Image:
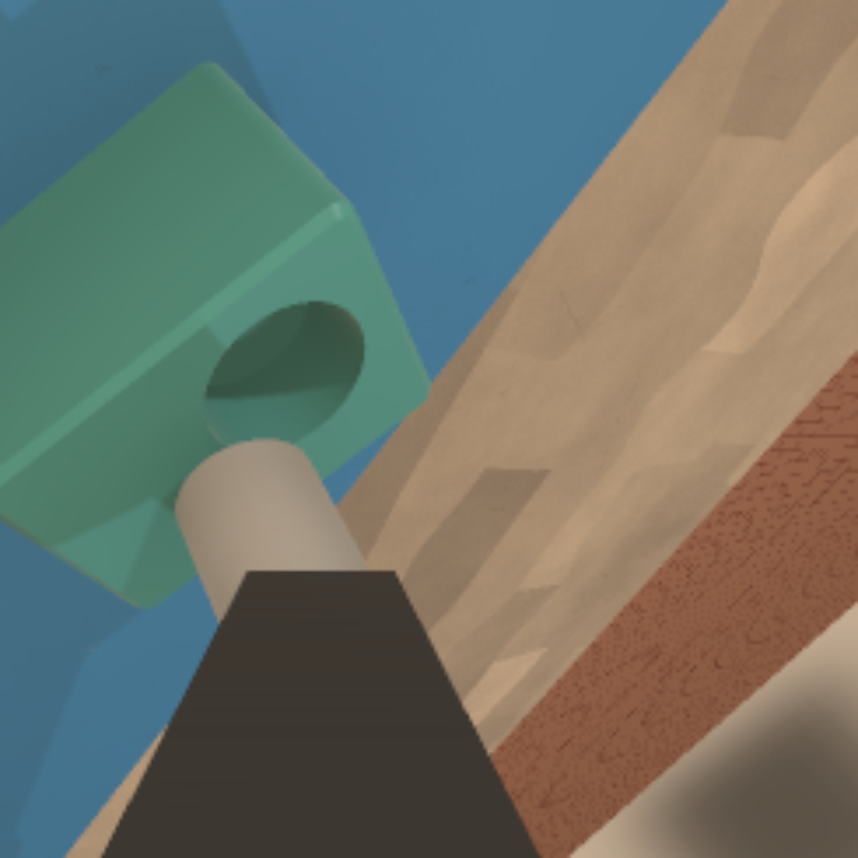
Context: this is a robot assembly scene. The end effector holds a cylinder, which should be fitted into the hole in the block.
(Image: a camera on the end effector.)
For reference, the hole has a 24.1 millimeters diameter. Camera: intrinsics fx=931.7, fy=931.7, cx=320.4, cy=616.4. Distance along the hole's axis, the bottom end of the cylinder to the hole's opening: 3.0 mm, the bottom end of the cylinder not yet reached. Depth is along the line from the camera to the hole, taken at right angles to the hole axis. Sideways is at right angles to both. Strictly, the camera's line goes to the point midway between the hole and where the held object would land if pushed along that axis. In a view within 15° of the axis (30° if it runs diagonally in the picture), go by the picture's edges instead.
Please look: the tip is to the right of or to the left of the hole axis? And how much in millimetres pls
Left, 13.2 mm
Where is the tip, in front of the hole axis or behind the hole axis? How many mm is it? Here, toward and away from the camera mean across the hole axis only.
Behind, 8.5 mm
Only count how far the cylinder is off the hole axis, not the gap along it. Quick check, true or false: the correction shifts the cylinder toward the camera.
True
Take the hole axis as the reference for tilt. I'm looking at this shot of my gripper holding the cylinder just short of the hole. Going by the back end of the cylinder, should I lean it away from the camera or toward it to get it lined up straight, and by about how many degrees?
Away from the camera, 6°
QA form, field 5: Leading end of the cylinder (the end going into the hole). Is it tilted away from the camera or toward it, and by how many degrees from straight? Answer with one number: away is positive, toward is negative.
6°
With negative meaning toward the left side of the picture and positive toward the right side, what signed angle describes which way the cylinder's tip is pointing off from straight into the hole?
+6°
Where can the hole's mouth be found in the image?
x=286, y=382
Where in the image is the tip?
x=241, y=486
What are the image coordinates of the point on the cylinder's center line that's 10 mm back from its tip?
x=265, y=537
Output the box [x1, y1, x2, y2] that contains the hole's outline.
[204, 302, 364, 452]
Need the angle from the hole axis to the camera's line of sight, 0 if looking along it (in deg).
50°
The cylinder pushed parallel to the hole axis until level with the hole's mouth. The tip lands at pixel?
x=232, y=472
